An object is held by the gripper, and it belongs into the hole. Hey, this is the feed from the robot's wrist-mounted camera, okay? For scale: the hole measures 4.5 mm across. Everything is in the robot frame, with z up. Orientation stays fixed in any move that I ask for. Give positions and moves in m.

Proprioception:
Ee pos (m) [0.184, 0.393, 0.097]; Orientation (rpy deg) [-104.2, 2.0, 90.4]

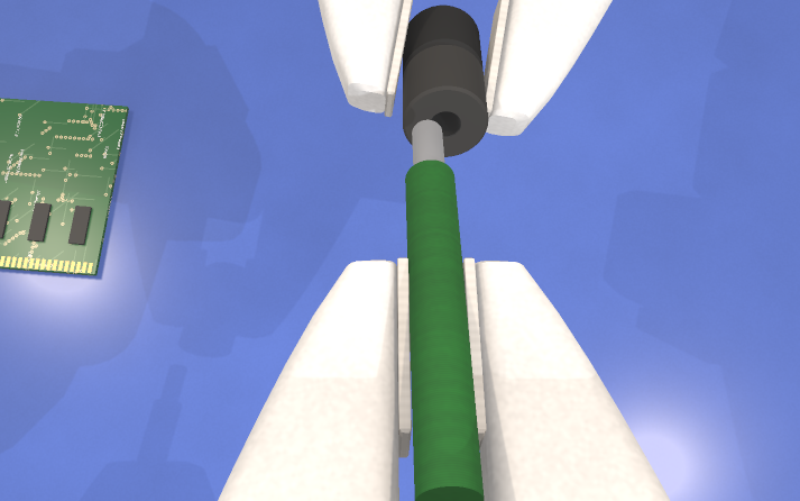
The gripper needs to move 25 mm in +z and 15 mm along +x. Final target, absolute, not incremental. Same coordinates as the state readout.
[0.199, 0.393, 0.122]
